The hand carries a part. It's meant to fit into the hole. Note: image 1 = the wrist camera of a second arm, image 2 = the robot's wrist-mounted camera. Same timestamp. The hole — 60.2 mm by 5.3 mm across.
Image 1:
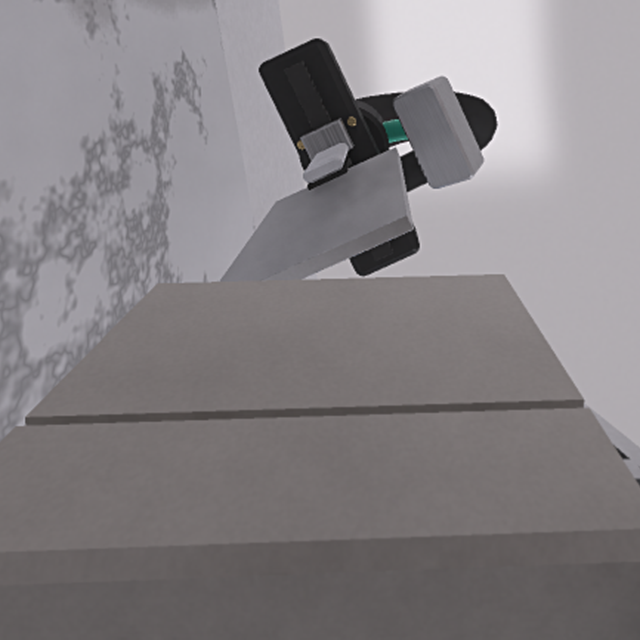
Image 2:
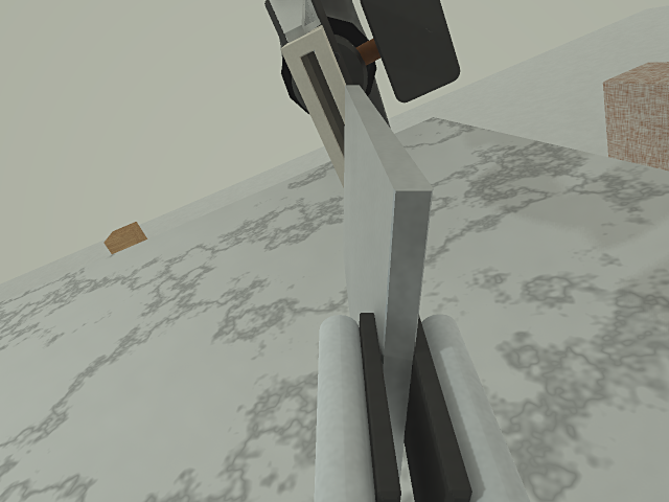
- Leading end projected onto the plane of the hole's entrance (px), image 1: [289, 322]
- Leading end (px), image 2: [350, 178]
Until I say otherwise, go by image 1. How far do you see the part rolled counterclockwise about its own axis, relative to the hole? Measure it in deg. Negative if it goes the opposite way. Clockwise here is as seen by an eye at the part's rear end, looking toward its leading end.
-24
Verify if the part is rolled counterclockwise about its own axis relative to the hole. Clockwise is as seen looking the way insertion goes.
No
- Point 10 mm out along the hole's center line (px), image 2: [341, 139]
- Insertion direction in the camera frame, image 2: [-0.02, -0.49, 0.87]
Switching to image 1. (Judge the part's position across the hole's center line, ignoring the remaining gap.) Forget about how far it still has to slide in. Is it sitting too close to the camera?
No
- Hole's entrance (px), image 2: [340, 132]
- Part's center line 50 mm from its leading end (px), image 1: [327, 209]
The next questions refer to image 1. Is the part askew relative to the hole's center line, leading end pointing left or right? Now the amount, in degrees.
Left, 1 degree
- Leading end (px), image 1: [306, 268]
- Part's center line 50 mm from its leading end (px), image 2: [364, 245]
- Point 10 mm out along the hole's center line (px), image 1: [336, 293]
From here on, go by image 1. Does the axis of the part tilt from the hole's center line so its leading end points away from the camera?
Yes
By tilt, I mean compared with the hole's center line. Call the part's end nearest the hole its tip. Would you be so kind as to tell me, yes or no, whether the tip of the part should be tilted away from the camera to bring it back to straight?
No
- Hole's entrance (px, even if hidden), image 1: [332, 315]
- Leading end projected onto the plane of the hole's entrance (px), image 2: [346, 154]
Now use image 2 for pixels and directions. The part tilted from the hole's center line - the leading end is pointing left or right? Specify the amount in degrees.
Left, 1 degree
